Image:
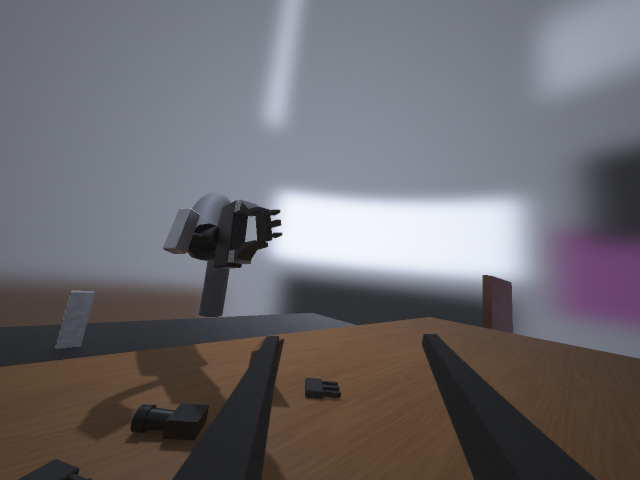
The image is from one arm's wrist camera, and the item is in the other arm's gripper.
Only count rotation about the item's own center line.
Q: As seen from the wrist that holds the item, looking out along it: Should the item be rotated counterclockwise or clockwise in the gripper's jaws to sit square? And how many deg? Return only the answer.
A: counterclockwise, 11 deg
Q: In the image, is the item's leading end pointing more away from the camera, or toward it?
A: toward
